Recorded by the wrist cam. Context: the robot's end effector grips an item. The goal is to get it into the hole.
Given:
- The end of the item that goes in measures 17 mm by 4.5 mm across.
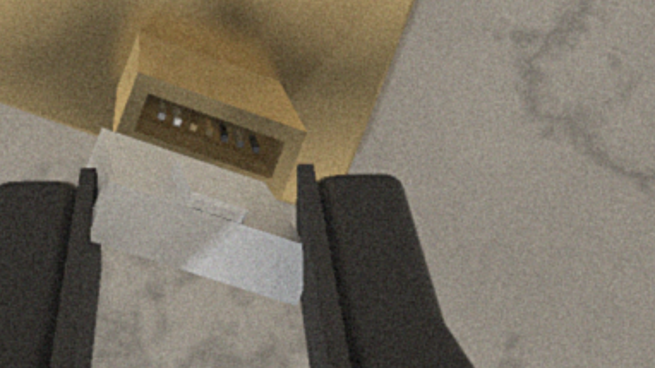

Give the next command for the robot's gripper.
Swing the item's rear end 6° left, pivoting on its leading end. Shift the item 0.0042 m right and 0.0031 m farther from the camera. Then push it straight in.

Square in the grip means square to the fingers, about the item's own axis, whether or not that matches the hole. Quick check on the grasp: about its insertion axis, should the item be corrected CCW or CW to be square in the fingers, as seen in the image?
CCW
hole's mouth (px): [210, 136]
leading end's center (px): [175, 176]
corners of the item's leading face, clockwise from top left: [101, 126], [263, 181], [247, 224], [84, 170]
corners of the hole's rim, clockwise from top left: [148, 93], [285, 142], [271, 179], [133, 131]
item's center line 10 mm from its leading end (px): [191, 212]
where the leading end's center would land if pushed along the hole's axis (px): [170, 117]
